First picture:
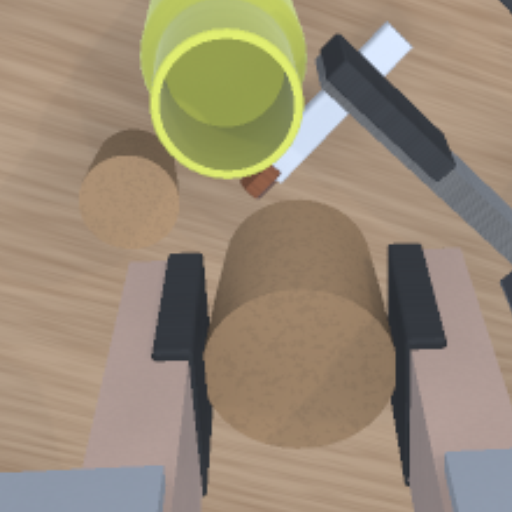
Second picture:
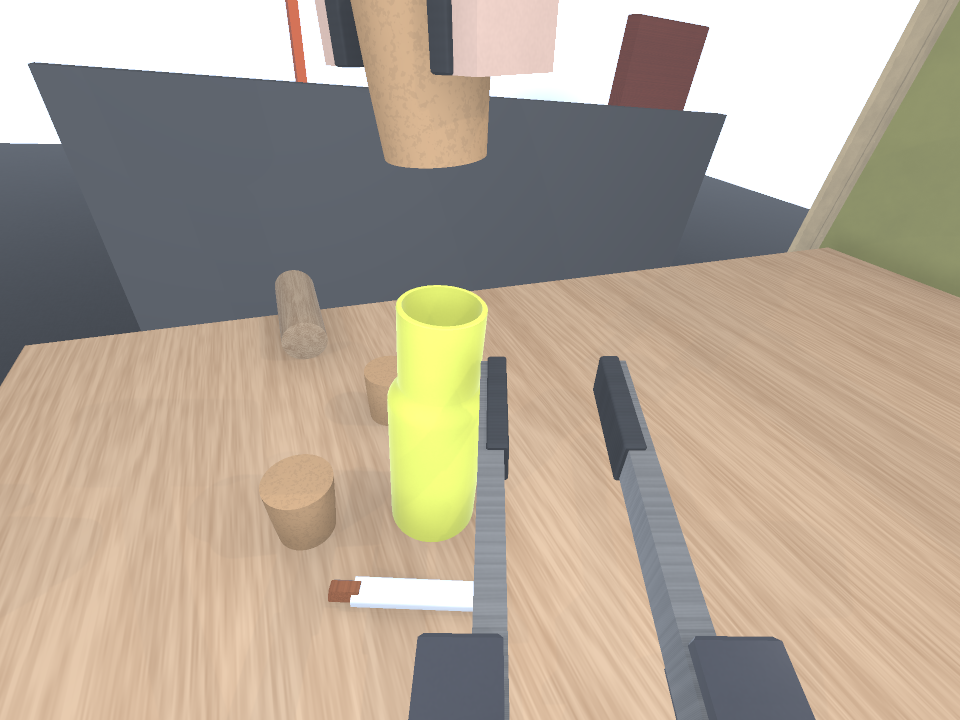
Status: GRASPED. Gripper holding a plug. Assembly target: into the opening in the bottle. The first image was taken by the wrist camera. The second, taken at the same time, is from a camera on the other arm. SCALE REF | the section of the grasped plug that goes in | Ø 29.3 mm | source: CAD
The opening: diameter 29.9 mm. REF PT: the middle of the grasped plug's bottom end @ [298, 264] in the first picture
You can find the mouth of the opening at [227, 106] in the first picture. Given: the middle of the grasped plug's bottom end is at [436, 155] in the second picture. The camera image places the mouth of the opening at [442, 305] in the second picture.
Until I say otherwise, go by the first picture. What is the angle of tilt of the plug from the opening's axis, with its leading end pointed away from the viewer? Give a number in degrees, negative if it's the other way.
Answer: -6
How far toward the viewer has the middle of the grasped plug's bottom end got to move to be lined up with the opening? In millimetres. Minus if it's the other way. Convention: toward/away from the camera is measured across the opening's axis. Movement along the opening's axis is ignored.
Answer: 15.8
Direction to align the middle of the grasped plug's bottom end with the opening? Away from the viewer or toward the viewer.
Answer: Toward
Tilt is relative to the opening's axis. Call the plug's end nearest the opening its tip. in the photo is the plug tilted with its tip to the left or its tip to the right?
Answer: right
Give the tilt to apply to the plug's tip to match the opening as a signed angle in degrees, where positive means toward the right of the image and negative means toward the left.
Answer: -5°
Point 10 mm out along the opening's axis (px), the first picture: [228, 119]
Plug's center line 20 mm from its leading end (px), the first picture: [299, 323]
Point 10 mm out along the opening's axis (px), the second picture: [443, 280]
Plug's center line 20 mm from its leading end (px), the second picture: [428, 63]
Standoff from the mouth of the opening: 54.3 mm
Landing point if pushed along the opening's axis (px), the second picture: [430, 330]
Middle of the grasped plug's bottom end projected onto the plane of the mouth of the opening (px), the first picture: [280, 168]
